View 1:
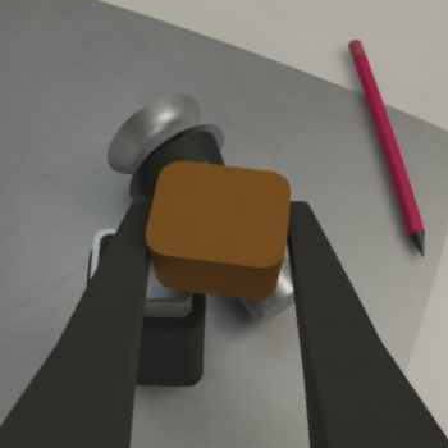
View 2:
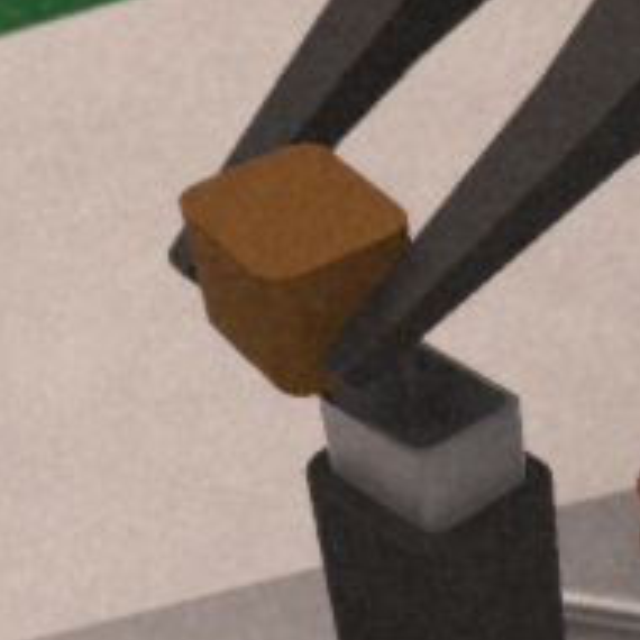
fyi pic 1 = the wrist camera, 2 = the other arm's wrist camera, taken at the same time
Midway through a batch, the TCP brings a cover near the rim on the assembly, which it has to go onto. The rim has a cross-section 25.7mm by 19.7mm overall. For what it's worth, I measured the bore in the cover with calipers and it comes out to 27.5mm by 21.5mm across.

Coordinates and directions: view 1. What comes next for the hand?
Tilt the cover's back end 3 degrees towards the camera, pivoting on its lower end. Twist it 8 degrees counterclockwise, as seen from its back end. Move the cover 20 mm left. Then slide it straight on.
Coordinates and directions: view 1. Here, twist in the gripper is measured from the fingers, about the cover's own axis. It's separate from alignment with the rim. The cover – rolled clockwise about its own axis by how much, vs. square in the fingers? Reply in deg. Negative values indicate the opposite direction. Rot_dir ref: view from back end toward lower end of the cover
8
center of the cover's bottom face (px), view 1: (220, 250)
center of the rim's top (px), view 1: (141, 265)
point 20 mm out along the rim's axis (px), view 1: (133, 232)
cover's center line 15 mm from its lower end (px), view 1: (220, 222)
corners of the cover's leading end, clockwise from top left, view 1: (169, 202), (284, 216), (275, 303), (151, 287)
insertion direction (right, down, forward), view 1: [-0.04, 0.48, 0.88]
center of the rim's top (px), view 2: (417, 395)
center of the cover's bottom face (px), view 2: (315, 326)
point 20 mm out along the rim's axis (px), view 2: (401, 274)
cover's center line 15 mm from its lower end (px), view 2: (297, 239)
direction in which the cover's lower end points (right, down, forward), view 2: [0.05, 0.69, 0.72]
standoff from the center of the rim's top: 4 mm
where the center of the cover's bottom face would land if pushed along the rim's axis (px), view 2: (319, 351)
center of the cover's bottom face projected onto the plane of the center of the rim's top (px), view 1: (219, 257)
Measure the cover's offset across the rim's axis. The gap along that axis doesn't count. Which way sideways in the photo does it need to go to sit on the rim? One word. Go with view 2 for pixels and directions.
right
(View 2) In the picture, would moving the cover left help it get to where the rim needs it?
No
